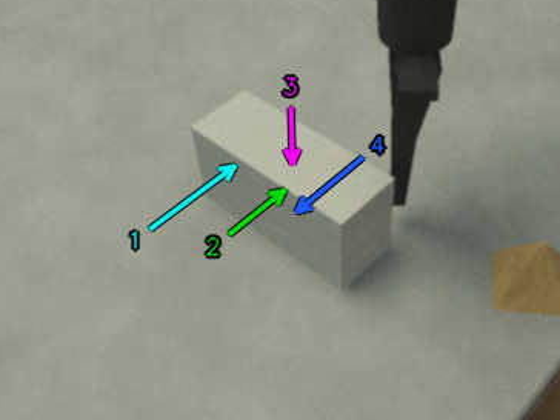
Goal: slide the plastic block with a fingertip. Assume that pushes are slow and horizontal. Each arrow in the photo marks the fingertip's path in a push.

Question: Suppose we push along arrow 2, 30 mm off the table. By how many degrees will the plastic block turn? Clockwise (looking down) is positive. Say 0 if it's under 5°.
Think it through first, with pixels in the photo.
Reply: The push goes from (230, 233) to (283, 190).
In the photo, it goes mostly right.
The center of mass is at (291, 187).
The push's line passes through the center of mass.
Pushing right, through the center of mass, slides it with almost no turn.
Answer: 0
